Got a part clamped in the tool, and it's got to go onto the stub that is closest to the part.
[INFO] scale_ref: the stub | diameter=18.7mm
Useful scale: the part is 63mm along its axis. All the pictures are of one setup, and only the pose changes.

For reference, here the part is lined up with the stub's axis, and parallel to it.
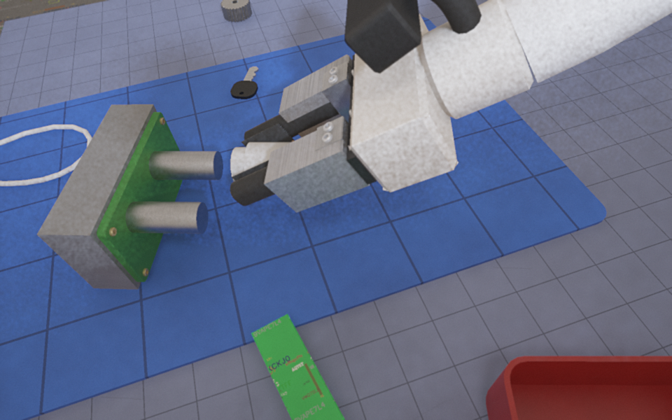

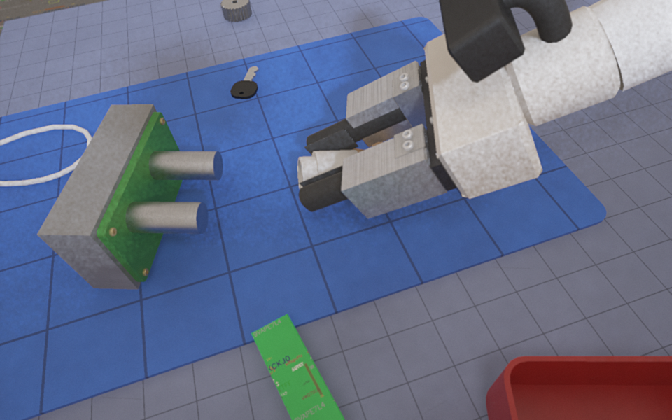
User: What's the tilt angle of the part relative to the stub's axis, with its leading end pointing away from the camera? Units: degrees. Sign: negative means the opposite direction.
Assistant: -17
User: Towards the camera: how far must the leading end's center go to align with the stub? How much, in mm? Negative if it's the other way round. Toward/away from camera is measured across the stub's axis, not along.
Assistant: 1.6
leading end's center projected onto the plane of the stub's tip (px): (219, 174)
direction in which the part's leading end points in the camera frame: [-0.98, 0.06, -0.20]

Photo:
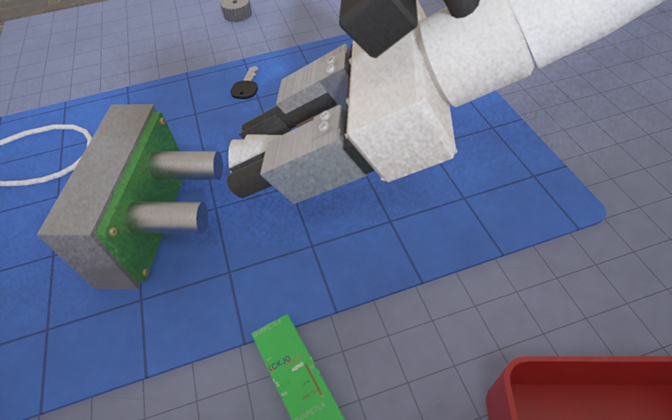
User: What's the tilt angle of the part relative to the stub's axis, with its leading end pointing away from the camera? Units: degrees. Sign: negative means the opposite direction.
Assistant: -2
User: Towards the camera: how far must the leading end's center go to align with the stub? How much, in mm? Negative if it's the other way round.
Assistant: -3.3
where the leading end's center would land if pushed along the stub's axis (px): (216, 158)
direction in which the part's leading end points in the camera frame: [-1.00, -0.02, 0.04]

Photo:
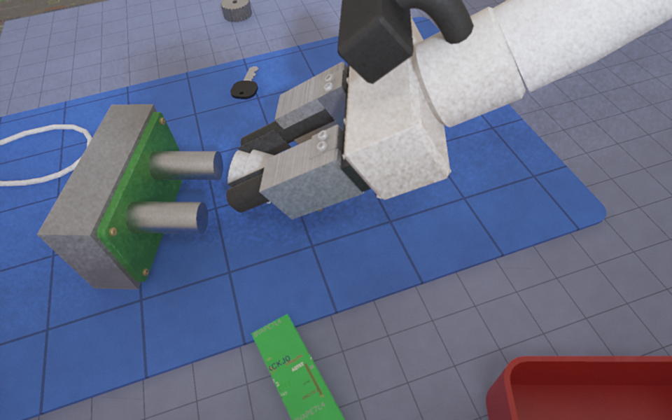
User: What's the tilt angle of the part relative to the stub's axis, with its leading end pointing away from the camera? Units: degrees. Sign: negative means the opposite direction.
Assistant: -6
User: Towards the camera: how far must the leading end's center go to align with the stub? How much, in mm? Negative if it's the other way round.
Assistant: 1.7
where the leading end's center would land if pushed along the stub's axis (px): (219, 167)
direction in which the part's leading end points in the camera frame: [-0.96, -0.27, -0.05]
